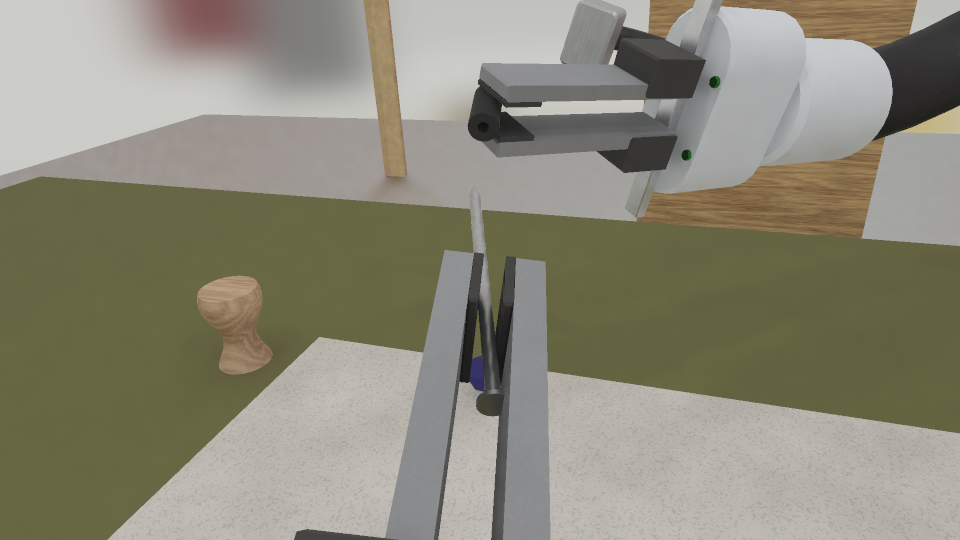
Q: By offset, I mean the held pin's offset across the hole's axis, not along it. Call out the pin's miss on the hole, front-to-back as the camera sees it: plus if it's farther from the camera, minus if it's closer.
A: -7.7 mm
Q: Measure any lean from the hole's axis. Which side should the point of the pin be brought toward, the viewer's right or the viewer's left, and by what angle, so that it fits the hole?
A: The viewer's right, 8°
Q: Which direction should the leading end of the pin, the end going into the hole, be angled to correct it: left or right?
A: right
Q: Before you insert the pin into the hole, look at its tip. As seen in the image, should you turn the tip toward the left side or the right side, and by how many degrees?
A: The right side, 8 degrees
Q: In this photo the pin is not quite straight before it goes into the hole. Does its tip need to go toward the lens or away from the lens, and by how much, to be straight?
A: Away from the lens, 2°
